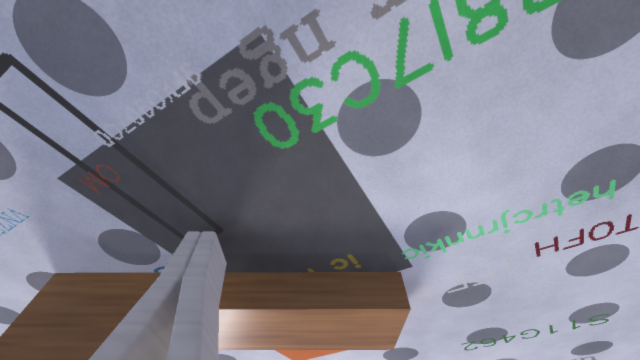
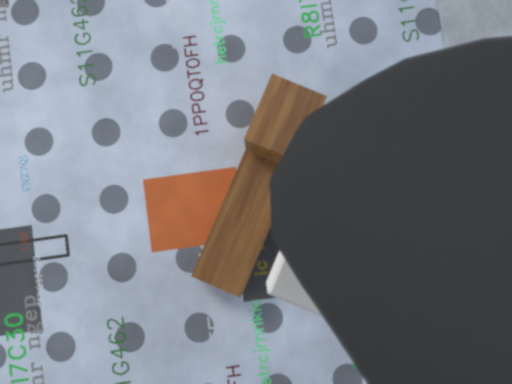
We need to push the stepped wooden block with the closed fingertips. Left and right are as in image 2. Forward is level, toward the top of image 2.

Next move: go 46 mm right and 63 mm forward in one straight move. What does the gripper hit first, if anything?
Nothing
